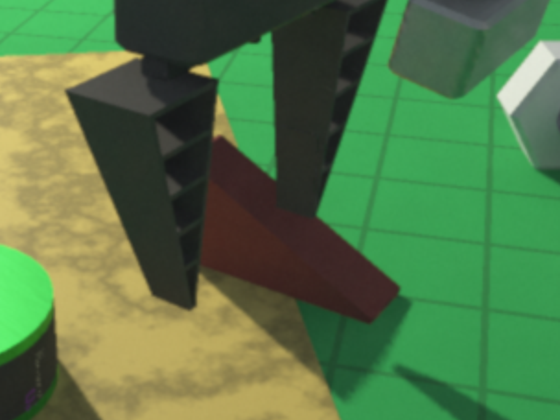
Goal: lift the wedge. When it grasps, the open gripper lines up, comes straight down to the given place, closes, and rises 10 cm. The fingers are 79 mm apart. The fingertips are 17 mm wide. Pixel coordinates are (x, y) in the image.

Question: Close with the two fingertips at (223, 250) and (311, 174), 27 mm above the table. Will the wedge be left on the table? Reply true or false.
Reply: false
